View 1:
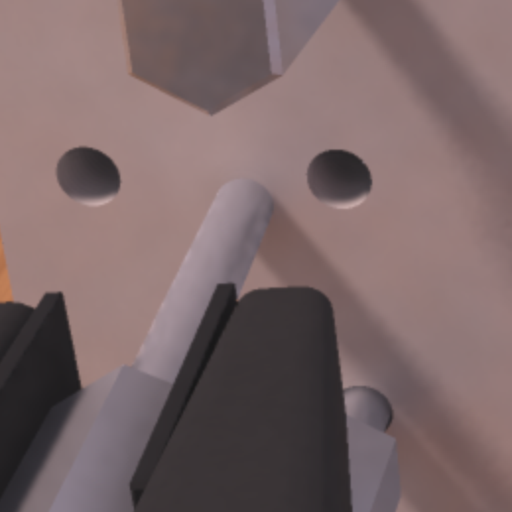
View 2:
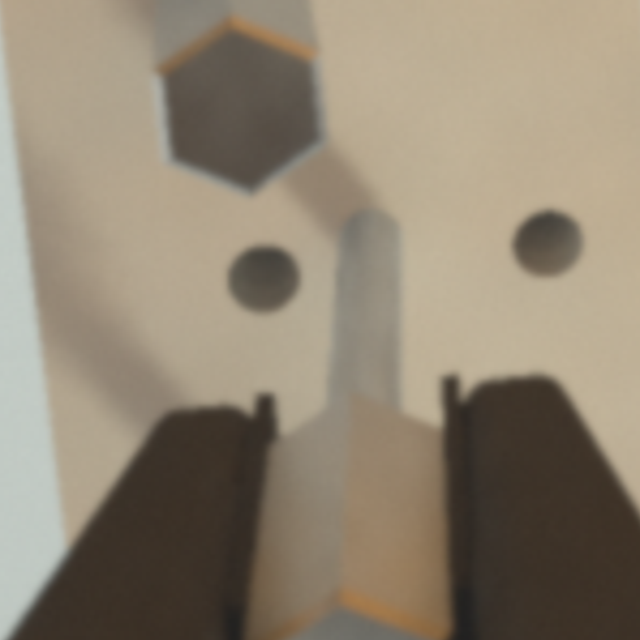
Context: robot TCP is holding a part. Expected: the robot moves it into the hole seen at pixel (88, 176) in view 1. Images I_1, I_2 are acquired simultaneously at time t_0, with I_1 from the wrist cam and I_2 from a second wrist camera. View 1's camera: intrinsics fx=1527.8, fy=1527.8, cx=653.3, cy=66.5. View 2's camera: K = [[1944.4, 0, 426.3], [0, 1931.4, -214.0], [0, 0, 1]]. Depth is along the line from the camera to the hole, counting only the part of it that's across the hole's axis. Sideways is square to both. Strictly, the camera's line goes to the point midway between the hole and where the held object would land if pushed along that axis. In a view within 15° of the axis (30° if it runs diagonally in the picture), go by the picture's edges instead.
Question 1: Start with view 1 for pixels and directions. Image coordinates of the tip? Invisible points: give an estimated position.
(244, 204)

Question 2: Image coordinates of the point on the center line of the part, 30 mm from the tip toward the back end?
(144, 426)

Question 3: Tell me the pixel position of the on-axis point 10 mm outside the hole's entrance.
(33, 236)

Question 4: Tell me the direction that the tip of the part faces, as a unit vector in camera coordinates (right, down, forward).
[-0.05, -0.36, 0.93]

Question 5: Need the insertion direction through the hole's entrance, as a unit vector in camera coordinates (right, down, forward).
[0.05, -0.37, 0.93]

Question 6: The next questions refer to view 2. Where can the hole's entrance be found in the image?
(547, 244)

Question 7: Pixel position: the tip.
(371, 239)

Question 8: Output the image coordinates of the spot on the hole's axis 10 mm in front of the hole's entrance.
(574, 305)

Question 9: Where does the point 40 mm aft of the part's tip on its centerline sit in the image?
(357, 574)

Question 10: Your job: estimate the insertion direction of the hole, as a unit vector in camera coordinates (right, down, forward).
[-0.11, -0.17, 0.98]

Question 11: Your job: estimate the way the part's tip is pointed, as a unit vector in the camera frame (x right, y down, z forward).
[-0.01, -0.18, 0.98]

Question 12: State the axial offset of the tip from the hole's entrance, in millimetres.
0.4 mm

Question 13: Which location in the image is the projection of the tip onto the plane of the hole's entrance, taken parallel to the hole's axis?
(370, 237)

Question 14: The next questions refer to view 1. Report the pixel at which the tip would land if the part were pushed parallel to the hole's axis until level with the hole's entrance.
(245, 202)

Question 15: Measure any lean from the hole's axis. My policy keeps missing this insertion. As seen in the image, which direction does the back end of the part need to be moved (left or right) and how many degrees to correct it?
Left, 4 degrees

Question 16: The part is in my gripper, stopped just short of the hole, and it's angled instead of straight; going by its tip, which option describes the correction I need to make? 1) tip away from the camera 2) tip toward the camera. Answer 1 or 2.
2

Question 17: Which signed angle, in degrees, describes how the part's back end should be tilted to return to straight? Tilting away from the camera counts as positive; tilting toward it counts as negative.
+4°

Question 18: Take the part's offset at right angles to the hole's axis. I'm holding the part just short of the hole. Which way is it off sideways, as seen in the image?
Right.

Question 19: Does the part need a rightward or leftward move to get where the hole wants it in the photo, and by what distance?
Leftward, 10.8 mm

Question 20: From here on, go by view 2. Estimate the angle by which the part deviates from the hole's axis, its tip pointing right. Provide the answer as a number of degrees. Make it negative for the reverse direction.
6

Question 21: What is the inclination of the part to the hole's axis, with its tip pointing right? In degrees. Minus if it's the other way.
6
